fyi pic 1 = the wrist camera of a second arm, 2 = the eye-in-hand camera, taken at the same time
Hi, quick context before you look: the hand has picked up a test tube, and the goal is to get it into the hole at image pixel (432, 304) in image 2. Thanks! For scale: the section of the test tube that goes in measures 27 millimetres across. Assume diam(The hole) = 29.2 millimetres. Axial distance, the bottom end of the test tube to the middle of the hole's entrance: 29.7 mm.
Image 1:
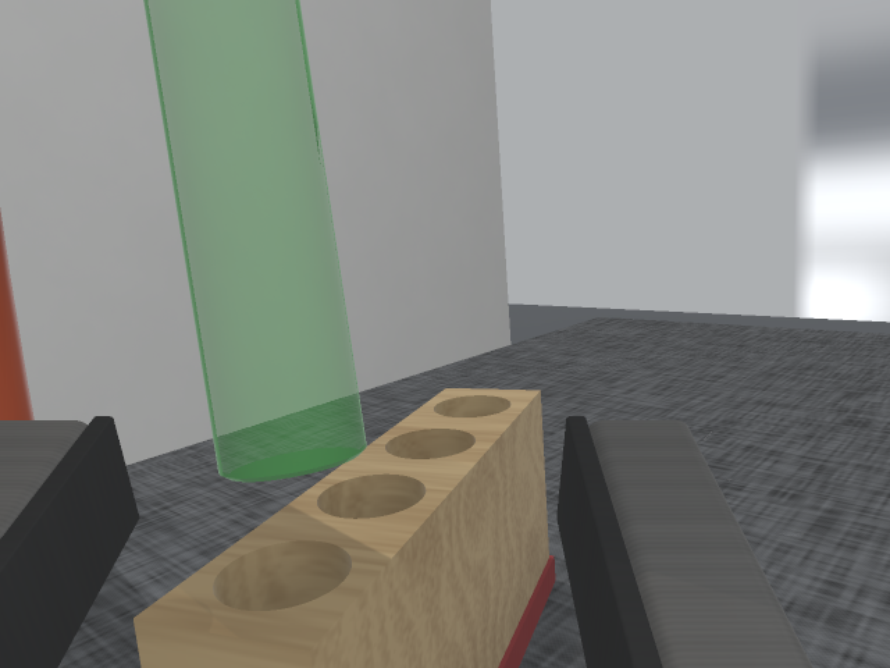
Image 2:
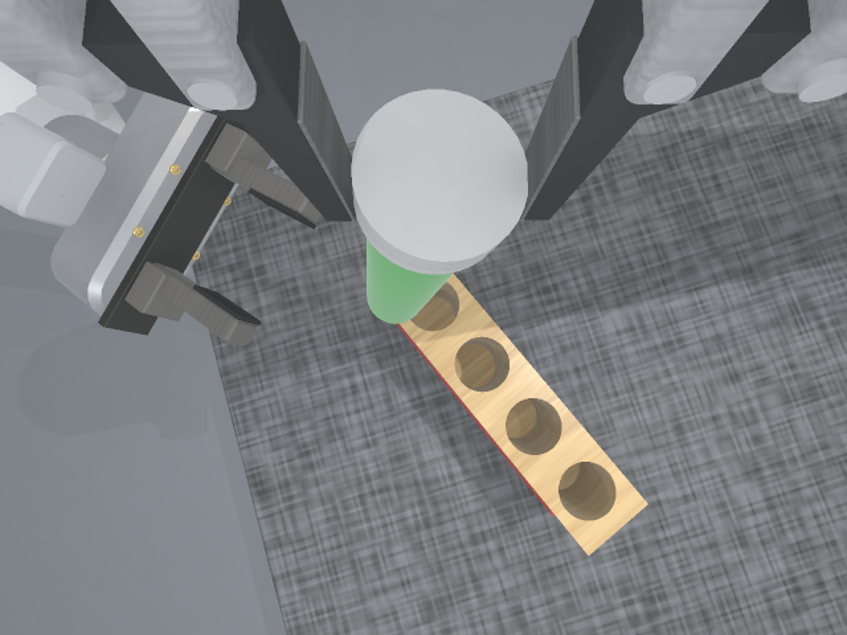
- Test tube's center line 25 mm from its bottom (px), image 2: [398, 286]
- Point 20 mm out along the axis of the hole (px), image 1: [272, 484]
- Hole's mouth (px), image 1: [283, 572]

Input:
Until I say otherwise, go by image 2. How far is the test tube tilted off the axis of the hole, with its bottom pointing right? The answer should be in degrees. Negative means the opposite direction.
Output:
-8.7

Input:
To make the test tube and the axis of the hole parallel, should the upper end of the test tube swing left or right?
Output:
Left
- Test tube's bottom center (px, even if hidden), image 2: [395, 295]
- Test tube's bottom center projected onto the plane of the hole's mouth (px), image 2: [400, 305]
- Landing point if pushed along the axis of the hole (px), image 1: [312, 609]

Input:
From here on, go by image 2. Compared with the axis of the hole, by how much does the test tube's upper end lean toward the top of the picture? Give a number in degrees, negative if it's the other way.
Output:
-0.4

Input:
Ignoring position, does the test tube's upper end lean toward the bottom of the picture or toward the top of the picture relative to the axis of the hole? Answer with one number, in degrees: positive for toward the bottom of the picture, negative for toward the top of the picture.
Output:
0.4

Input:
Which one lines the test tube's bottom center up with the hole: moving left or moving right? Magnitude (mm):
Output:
17.5 mm right
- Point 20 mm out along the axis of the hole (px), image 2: [432, 298]

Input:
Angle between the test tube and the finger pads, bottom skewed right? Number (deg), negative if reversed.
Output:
-8.7
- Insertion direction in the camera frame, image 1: [0.07, 0.98, 0.18]
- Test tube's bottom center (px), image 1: [295, 463]
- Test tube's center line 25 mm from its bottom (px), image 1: [274, 329]

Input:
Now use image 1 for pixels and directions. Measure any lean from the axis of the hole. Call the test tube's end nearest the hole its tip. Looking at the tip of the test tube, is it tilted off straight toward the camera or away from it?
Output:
Toward

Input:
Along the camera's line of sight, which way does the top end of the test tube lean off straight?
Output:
Away from the camera
